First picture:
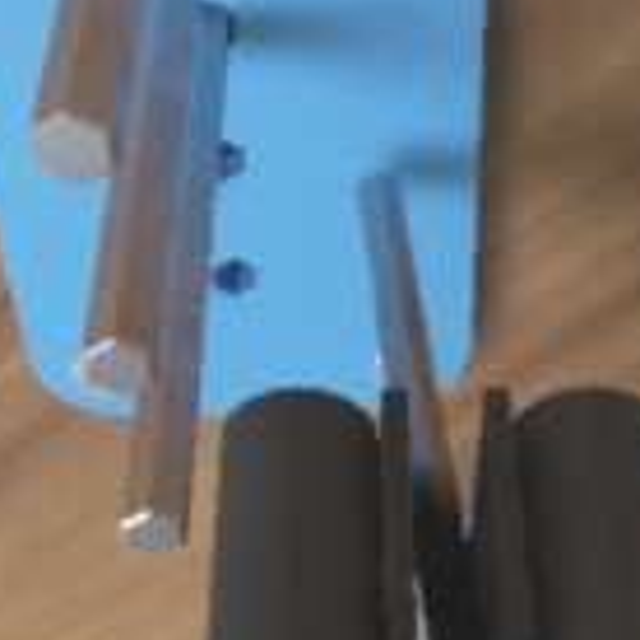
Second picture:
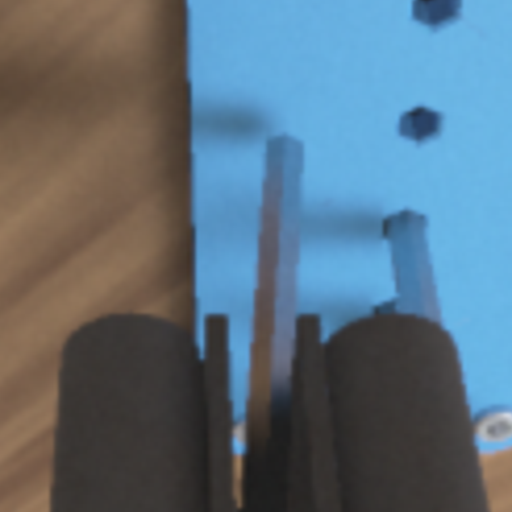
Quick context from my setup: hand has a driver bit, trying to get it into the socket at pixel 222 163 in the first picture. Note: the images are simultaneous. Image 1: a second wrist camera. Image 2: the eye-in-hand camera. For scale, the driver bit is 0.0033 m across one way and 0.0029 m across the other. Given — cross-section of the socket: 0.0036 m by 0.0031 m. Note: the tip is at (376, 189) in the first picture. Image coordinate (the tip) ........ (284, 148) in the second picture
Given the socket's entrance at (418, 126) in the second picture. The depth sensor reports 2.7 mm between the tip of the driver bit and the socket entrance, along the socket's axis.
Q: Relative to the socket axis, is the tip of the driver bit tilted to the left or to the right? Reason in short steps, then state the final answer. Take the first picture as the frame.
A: Tip at (376, 189)
30 mm back along its center line: (438, 536)
If it were straight, that would be at (385, 534)
The difference has a component of 52.8 px to the right
At about 18.15 px/mm, that's 52.8 / 18.15 = 2.9 mm
Its back end leans asin(2.9 / 30) = 6° that way, so its tip points to the left
Final answer: left
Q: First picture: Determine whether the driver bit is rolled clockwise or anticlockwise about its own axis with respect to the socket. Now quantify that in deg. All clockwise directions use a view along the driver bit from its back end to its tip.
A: Can't tell exactly from this view: probably between 20° clockwise and 8° anticlockwise. A closer look or another angle would help.
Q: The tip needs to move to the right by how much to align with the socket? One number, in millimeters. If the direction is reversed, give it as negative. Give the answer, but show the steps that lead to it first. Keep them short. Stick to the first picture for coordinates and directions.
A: Tip at (376, 189), socket at (222, 163)
Gap along the axis ≈ 2.7 mm
Pushed straight in, it lands at (375, 164)
Its miss has a component of 153.0 px to the right
Scale that way ≈ 14.42 px/mm
Offset = 153.0 / 14.42 = 10.6 mm
Final answer: -10.6
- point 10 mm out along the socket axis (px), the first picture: (214, 259)
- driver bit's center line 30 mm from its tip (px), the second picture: (266, 451)
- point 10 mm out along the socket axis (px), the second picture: (435, 212)
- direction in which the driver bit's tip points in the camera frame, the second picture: [0.10, -0.75, 0.66]
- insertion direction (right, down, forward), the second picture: [0.00, -0.76, 0.65]
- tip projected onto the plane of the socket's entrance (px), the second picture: (282, 126)
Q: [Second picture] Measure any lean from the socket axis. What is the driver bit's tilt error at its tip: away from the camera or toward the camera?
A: The tip is off by 2° away from the camera.
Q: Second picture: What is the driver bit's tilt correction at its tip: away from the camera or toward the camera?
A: The tip needs 2° toward the camera.
